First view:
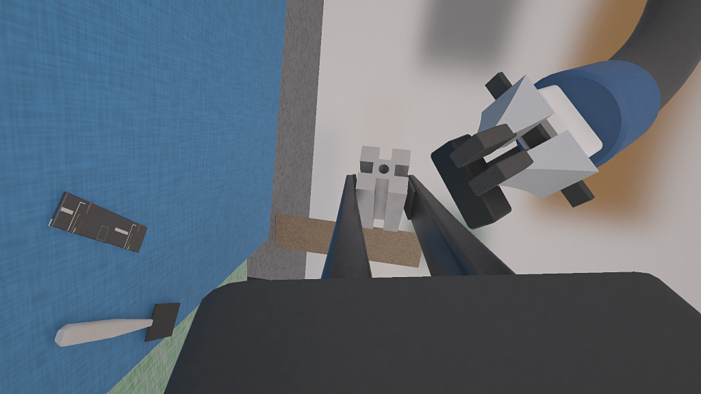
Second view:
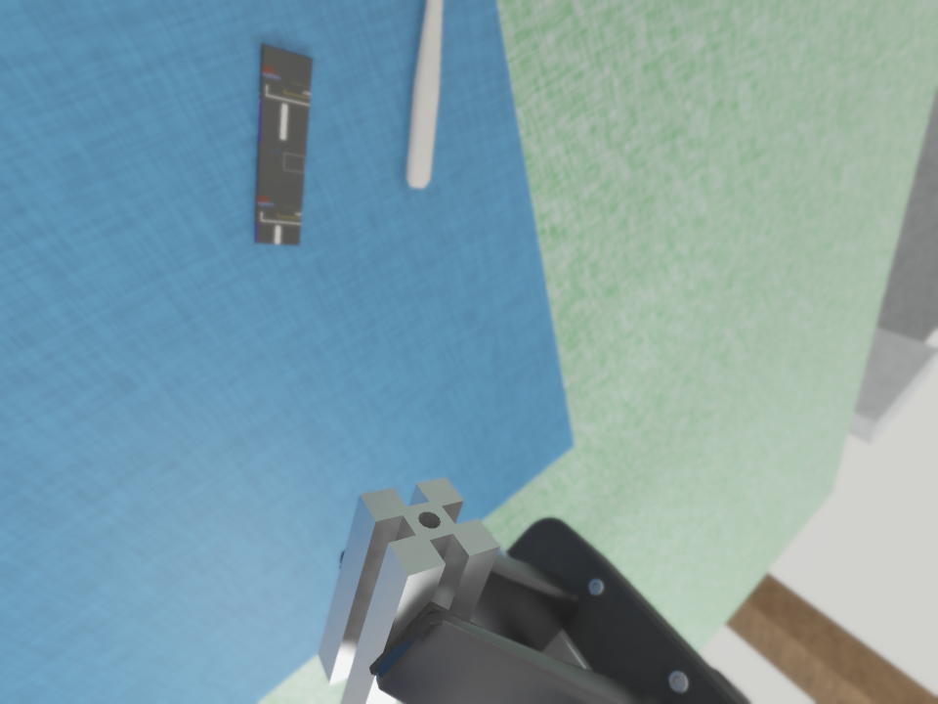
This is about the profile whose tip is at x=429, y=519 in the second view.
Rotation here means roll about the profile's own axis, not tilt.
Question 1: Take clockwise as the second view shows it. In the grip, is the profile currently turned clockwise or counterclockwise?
Counterclockwise
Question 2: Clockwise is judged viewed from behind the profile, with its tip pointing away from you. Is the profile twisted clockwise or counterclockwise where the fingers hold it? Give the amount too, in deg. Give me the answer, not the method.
10.3 deg clockwise
